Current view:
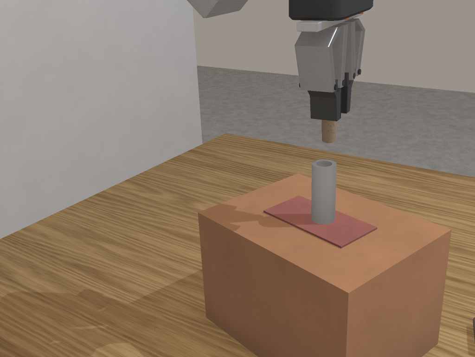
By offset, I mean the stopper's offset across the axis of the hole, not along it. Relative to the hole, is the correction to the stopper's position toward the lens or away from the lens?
Toward the lens

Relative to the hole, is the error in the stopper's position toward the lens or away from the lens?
Away from the lens

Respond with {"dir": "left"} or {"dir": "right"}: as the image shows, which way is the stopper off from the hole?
{"dir": "right"}

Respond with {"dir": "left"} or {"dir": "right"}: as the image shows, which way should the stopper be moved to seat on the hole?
{"dir": "left"}

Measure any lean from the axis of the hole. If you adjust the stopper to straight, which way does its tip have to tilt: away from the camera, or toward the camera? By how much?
Toward the camera, 6 degrees

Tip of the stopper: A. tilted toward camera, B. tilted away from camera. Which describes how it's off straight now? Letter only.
B

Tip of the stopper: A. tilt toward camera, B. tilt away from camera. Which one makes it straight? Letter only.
A
